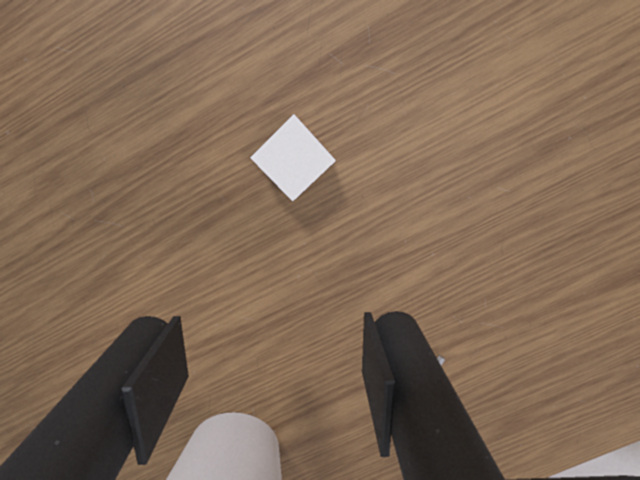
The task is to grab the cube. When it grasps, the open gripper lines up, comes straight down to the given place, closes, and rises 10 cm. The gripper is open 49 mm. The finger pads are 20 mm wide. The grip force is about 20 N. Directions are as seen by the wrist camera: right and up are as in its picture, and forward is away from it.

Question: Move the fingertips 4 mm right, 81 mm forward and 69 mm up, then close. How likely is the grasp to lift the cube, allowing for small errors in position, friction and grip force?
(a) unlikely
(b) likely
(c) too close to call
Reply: c

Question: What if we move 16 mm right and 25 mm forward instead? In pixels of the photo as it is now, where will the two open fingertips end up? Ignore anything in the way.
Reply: (258, 324) and (399, 322)

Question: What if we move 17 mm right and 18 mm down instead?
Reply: (246, 410) and (422, 405)
